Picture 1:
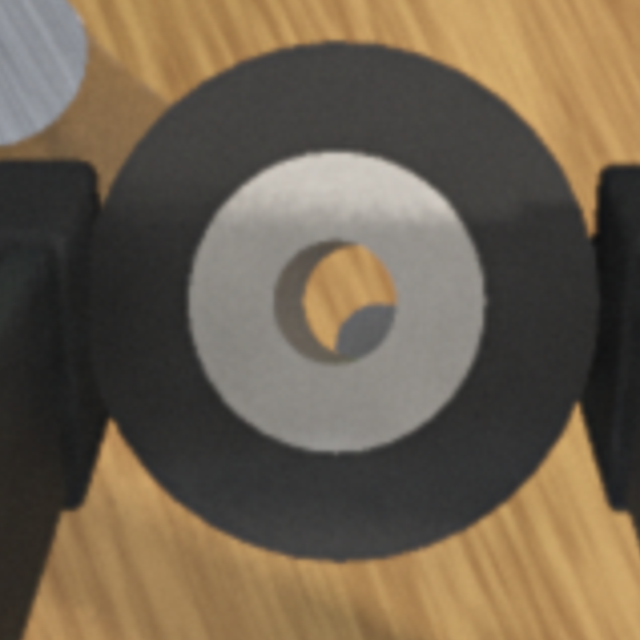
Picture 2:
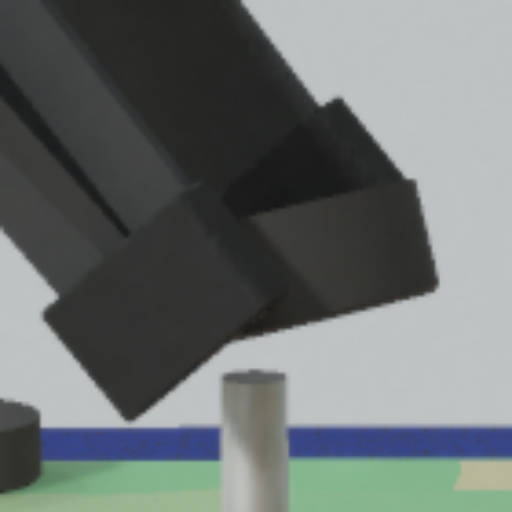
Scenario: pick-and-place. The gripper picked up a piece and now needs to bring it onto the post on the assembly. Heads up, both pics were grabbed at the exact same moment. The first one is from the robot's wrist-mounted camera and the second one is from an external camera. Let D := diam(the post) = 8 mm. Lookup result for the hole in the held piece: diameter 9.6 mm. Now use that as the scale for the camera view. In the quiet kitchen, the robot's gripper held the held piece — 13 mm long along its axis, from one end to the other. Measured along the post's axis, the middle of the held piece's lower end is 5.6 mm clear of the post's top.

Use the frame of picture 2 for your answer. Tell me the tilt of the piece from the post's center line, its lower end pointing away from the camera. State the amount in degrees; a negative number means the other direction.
-10
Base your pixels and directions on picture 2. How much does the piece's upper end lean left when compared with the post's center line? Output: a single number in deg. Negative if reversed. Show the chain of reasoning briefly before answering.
Lower end at [278, 329]
10 mm back along its center line: [258, 247]
If it were straight, that would be at [277, 246]
The difference has a component of 19.4 px left
At about 8.43 px/mm, that's 19.4 / 8.43 = 2.3 mm
Its upper end leans asin(2.3 / 10) = 13° that way, so its lower end points right
Answer: +13
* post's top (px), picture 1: [380, 346]
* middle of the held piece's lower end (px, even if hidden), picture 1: [359, 301]
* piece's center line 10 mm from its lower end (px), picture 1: [341, 302]
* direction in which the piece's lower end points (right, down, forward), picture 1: [0.15, -0.02, 0.99]
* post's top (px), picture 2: [254, 376]
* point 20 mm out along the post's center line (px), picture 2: [253, 210]
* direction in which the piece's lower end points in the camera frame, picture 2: [0.23, 0.97, 0.12]
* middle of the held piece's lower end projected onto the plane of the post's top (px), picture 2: [278, 375]
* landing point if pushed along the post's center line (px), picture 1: [363, 319]
